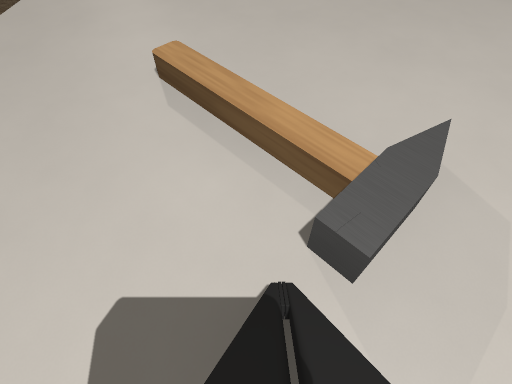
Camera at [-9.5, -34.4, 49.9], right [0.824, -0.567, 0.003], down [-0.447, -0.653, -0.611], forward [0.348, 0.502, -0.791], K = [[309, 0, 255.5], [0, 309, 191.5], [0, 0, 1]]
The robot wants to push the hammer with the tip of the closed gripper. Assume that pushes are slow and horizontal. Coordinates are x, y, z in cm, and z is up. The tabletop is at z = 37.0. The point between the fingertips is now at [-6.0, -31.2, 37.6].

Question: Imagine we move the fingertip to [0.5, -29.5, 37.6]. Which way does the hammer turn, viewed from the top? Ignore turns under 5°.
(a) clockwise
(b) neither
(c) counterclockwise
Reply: b

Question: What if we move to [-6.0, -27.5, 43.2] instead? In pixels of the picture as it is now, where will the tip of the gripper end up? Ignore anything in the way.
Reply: [224, 133]

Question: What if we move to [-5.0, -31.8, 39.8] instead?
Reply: [317, 261]

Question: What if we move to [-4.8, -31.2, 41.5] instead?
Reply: [319, 223]
